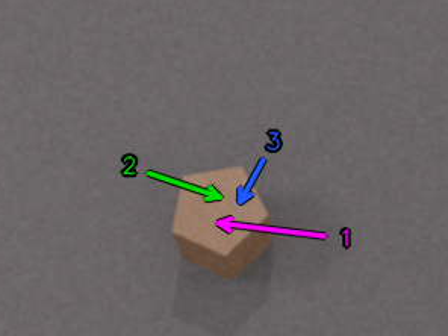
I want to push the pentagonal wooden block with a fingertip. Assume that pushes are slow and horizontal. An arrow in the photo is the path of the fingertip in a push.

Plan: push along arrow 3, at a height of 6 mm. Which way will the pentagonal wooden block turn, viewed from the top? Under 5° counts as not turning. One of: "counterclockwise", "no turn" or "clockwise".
no turn
